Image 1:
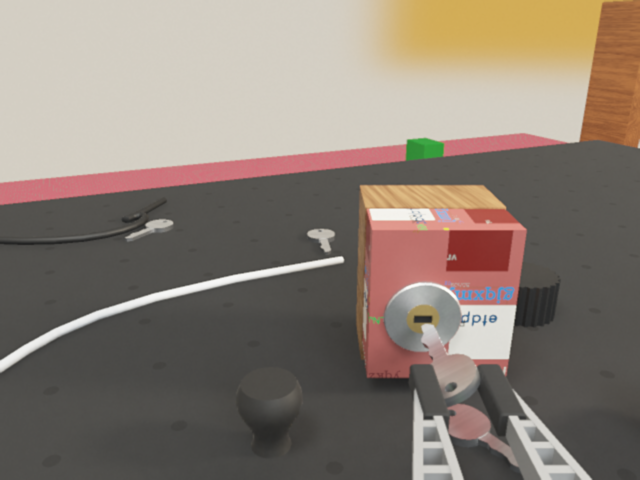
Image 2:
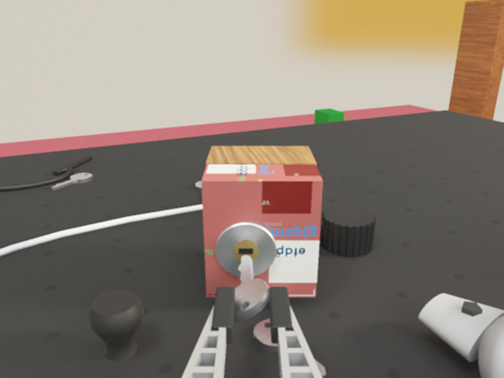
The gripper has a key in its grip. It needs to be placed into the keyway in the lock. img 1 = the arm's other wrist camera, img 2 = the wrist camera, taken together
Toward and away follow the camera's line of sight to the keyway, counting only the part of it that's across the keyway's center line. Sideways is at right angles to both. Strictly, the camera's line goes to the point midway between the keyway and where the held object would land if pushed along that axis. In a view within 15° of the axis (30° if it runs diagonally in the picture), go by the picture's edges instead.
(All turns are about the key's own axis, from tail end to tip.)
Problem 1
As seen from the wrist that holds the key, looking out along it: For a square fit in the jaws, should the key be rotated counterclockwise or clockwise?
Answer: Clockwise
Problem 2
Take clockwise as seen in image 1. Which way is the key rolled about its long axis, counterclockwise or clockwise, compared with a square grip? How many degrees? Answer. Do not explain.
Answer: 30 deg counterclockwise
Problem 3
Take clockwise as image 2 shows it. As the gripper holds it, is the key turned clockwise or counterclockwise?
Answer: Counterclockwise
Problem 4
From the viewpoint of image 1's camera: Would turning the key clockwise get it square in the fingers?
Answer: Yes
